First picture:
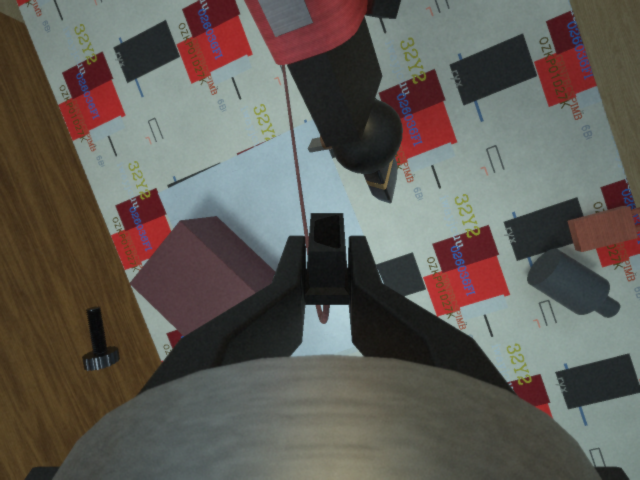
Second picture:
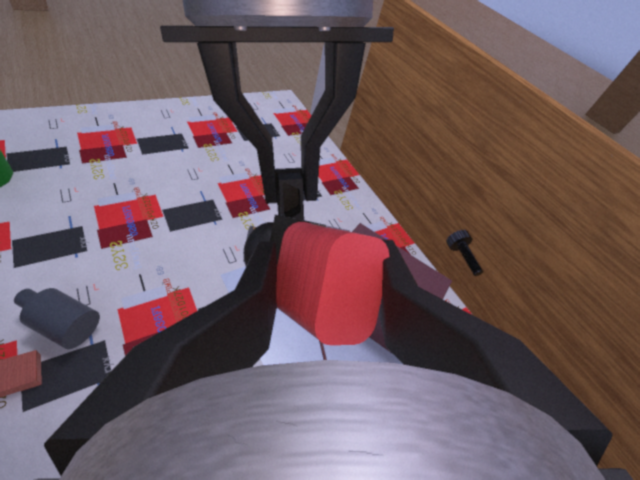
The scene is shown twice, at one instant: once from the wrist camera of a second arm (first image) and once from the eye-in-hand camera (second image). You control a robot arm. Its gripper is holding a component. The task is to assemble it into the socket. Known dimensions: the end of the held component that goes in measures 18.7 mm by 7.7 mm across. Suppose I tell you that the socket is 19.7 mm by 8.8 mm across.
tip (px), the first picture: [387, 190]
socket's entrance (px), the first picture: [327, 230]
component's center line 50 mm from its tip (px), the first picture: [338, 62]
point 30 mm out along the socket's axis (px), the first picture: [327, 144]
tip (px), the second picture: [250, 243]
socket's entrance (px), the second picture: [292, 201]
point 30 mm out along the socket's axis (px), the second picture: [296, 220]
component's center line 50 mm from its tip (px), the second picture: [293, 263]
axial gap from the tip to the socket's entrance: 5 mm
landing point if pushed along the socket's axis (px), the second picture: [251, 239]
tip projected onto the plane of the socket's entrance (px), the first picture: [385, 201]
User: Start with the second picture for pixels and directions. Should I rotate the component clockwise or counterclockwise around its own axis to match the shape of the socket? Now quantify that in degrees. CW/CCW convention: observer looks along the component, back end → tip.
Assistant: counterclockwise, 19°
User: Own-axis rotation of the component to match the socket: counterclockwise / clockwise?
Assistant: counterclockwise
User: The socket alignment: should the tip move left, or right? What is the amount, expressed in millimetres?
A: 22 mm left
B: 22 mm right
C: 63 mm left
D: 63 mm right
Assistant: B
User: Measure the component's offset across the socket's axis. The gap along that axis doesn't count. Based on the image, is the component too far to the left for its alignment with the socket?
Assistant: Yes
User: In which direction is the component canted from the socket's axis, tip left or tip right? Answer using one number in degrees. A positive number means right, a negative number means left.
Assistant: -22
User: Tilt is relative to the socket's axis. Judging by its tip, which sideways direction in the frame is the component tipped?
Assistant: Left
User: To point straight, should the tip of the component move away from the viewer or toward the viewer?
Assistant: toward
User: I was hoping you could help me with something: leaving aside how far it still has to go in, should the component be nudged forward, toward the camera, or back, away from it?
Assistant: forward
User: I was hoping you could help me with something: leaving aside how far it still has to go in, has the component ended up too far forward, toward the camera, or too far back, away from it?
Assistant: back
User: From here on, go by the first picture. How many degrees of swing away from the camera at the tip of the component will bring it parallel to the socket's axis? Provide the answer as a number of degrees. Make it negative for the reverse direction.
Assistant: -13
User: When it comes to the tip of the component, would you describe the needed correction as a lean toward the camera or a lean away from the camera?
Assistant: Toward
